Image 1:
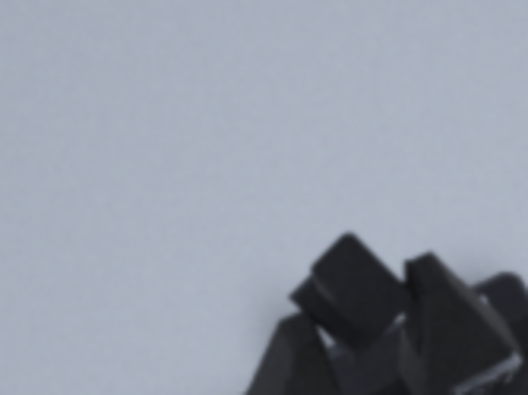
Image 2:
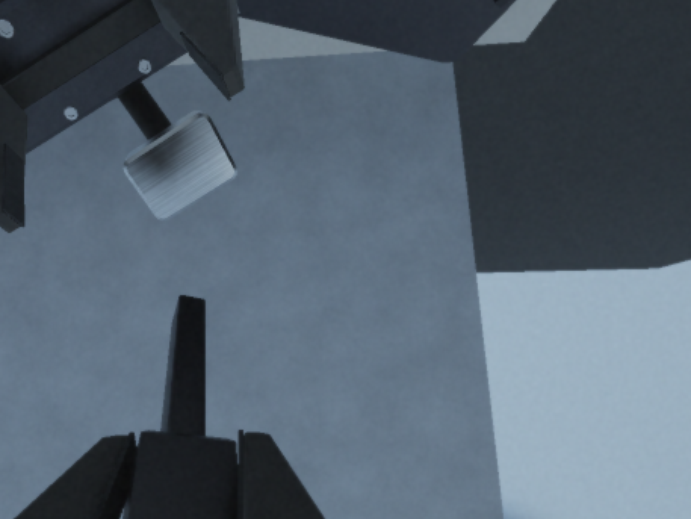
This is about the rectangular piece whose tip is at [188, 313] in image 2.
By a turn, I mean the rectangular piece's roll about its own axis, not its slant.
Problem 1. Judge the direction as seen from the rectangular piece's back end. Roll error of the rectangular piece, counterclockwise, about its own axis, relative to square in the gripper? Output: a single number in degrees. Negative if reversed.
-20
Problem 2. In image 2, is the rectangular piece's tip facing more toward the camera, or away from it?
Away
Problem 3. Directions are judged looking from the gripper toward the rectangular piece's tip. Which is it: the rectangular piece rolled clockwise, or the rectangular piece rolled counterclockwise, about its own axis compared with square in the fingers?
Clockwise
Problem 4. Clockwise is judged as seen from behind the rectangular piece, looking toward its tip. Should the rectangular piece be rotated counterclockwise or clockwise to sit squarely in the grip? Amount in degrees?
Counterclockwise, 20°
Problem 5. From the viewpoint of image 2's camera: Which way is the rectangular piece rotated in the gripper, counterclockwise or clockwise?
Clockwise
